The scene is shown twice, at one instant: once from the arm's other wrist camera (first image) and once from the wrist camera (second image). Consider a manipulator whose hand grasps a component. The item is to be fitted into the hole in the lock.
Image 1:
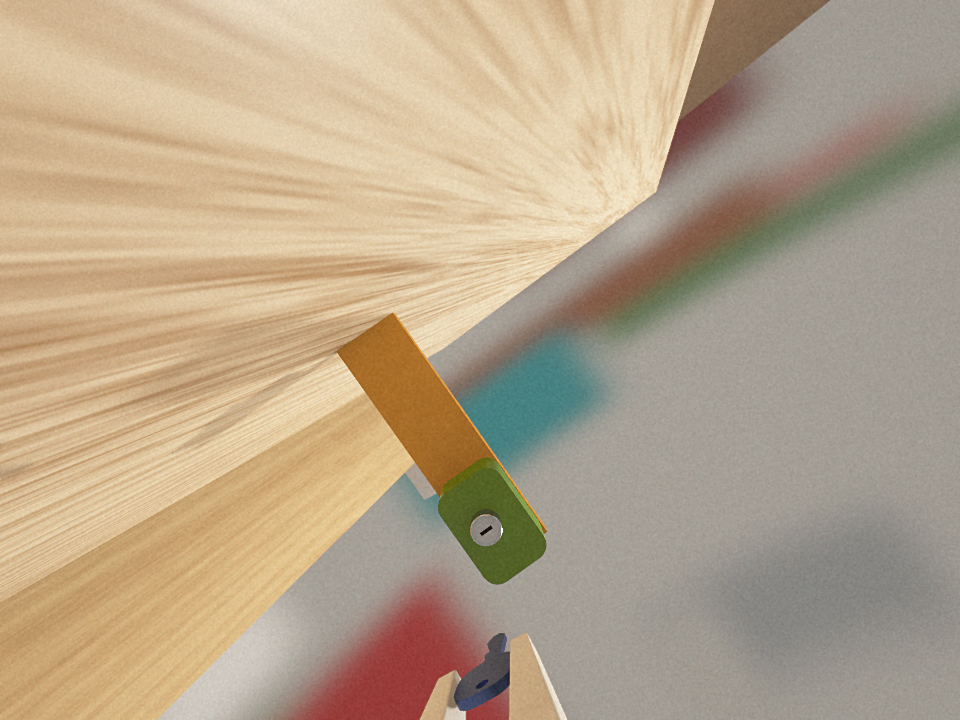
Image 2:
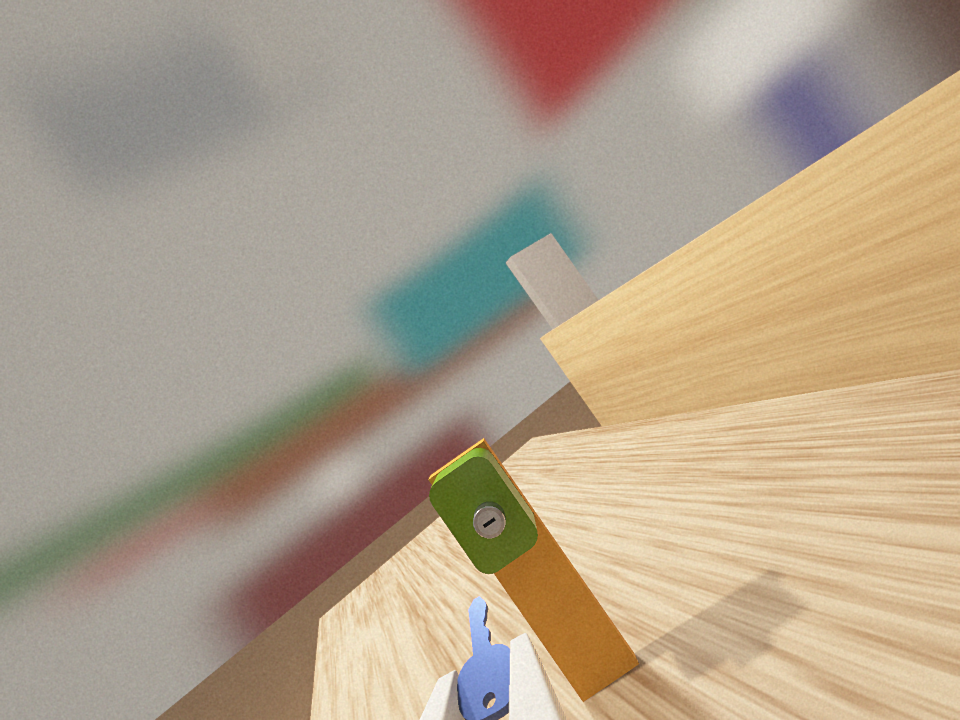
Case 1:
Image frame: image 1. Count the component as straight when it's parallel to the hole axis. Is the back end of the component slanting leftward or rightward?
It slants leftward.

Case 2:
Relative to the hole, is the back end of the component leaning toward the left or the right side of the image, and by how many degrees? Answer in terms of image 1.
Toward the left side, 8 degrees

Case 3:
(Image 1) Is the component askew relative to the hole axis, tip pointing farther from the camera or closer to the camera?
Farther

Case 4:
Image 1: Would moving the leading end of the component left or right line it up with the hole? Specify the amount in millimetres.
2.3 mm left

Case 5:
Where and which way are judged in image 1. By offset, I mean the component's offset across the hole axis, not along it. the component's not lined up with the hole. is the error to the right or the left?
to the right

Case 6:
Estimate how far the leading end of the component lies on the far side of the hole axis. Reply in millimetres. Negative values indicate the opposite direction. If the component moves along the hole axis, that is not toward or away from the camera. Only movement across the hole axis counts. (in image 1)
4.2

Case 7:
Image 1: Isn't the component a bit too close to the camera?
No
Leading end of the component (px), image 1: (497, 637)
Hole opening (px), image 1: (486, 530)
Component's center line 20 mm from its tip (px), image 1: (491, 663)
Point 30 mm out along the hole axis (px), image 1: (487, 557)
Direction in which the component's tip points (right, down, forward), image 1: [0.13, 0.24, 0.96]
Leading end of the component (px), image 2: (477, 599)
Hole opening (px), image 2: (489, 522)
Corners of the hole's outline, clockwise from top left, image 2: (482, 524), (493, 517), (496, 520), (484, 528)
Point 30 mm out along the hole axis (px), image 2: (488, 547)
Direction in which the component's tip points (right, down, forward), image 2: [-0.13, -0.24, 0.96]
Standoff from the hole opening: 79.7 mm
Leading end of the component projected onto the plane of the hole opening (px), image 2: (484, 515)
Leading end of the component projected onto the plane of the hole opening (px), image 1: (491, 538)
